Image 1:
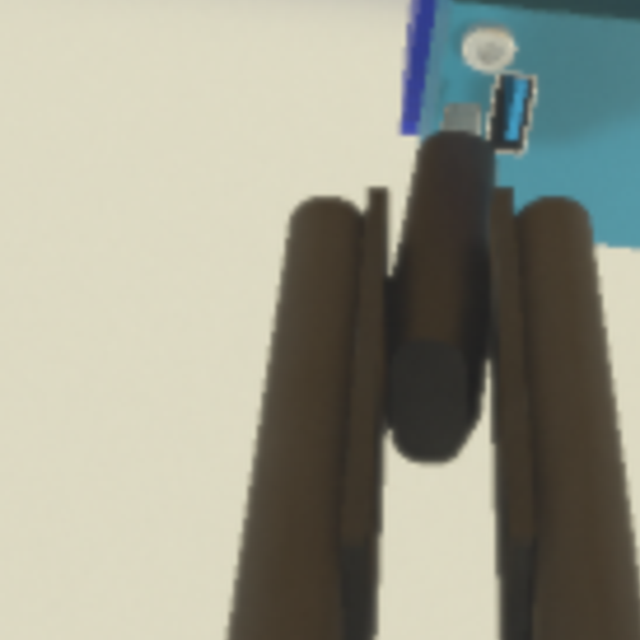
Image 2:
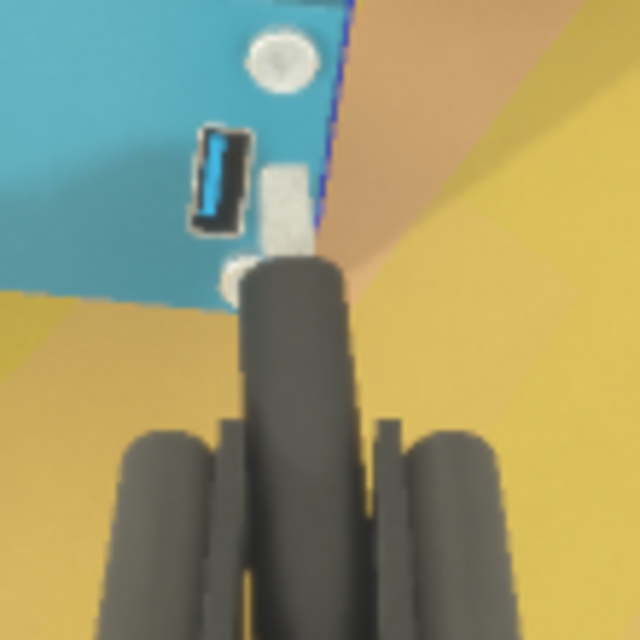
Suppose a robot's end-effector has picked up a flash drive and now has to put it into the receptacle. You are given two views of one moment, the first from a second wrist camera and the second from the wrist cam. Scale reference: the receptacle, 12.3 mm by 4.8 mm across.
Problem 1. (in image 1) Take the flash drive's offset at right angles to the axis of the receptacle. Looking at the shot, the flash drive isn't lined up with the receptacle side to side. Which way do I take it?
Right
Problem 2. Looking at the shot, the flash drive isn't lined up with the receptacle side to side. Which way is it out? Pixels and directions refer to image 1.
Left
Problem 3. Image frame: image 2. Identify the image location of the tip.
(283, 206)
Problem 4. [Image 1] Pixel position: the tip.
(462, 147)
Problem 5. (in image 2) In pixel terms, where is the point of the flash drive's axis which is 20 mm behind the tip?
(296, 389)
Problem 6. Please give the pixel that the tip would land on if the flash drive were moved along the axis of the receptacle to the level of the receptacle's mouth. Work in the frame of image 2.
(284, 174)
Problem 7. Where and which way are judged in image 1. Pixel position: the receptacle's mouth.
(510, 114)
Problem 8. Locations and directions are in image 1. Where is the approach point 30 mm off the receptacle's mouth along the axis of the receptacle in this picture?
(523, 303)
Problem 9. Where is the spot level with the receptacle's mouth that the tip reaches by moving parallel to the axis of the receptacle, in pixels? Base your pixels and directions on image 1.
(462, 119)
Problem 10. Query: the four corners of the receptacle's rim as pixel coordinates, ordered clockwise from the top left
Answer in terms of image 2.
(203, 127), (251, 132), (238, 234), (191, 230)
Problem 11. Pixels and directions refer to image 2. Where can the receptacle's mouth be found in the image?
(221, 182)
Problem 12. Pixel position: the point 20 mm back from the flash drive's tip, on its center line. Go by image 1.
(450, 235)
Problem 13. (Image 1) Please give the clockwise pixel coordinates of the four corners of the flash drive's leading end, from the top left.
(445, 101), (481, 103), (479, 193), (443, 191)
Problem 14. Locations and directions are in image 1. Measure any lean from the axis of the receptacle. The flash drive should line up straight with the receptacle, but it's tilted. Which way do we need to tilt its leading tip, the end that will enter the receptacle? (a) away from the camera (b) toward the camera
b
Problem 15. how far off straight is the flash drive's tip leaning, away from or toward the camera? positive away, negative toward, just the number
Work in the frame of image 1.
+14°
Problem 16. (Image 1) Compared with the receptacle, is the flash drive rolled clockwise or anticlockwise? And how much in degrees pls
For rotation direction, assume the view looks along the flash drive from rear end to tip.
7° anticlockwise
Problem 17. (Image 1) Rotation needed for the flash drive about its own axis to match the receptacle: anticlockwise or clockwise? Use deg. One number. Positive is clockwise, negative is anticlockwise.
7
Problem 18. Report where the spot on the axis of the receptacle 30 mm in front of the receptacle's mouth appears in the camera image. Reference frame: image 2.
(200, 399)
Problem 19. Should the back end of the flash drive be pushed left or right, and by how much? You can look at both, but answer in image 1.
Right, 4°
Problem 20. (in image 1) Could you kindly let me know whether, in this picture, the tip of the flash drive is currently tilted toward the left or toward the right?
The tip is tilted toward the right.
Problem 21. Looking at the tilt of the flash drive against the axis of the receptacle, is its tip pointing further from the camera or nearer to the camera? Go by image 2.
Nearer
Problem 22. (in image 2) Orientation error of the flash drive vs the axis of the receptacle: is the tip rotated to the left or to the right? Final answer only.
Left
